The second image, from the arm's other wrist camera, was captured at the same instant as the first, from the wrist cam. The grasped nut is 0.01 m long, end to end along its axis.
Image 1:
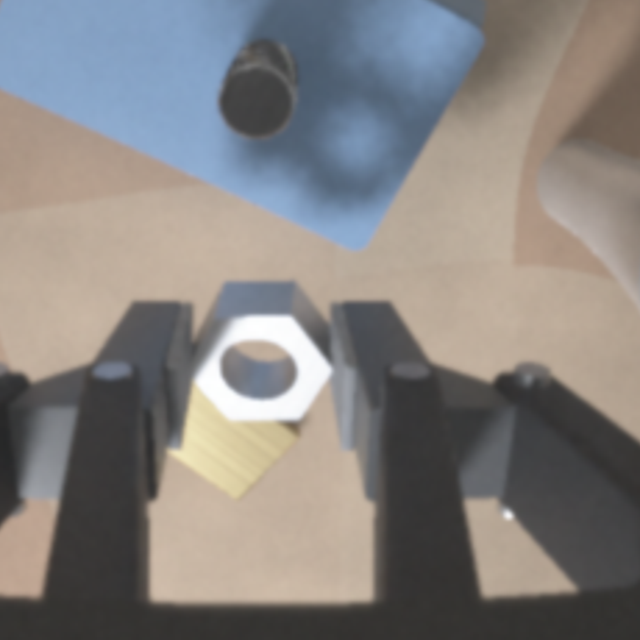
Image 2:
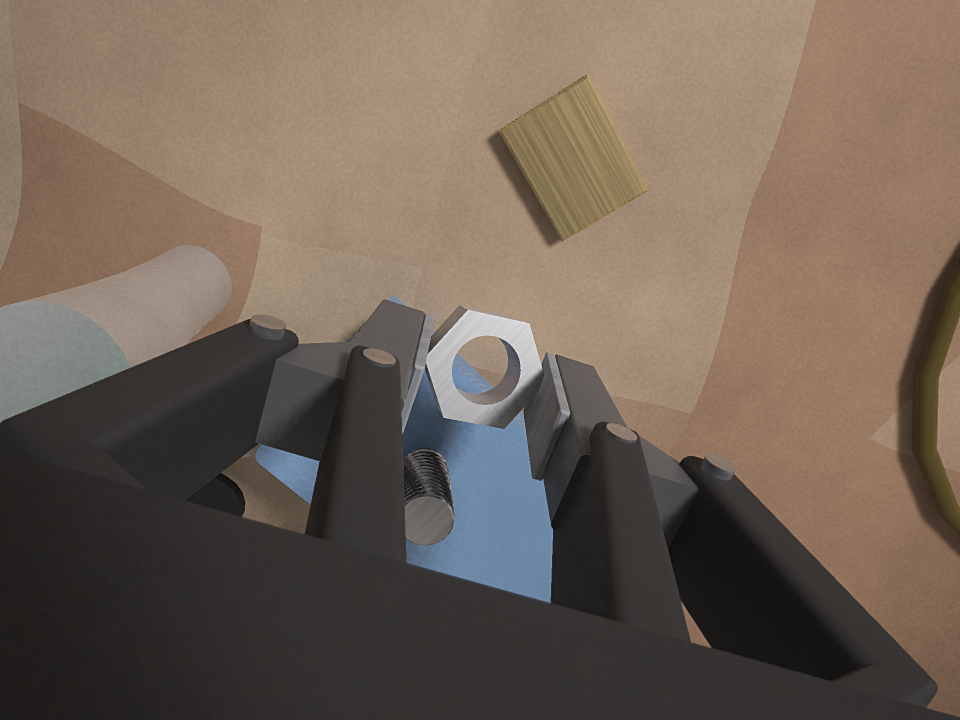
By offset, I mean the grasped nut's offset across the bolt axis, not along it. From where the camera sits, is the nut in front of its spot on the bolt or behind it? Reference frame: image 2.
in front
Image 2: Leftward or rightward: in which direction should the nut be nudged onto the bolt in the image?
Leftward
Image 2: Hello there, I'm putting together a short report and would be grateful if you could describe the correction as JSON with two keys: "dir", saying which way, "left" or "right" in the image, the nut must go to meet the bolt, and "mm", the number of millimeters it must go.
{"dir": "left", "mm": 13.9}
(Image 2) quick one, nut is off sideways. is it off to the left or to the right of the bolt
to the right
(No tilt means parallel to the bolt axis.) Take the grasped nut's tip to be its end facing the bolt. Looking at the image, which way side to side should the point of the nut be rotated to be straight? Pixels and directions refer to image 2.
Right
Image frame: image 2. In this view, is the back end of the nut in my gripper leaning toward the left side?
No
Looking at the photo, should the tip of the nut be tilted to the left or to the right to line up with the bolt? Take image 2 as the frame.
To the right.
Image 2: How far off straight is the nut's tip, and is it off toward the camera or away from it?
6°, away from the camera
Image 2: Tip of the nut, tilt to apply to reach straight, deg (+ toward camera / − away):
6°
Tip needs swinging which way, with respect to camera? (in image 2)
Toward the camera.
